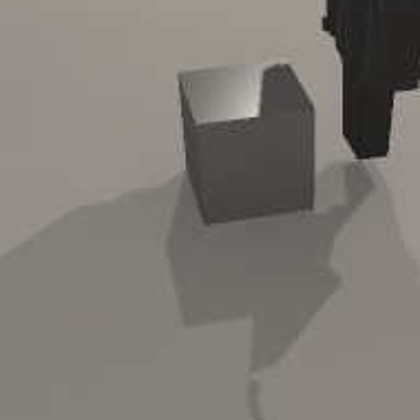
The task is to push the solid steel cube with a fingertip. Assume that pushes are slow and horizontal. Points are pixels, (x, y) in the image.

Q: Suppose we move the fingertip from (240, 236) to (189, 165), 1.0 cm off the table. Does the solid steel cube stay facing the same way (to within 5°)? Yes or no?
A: No
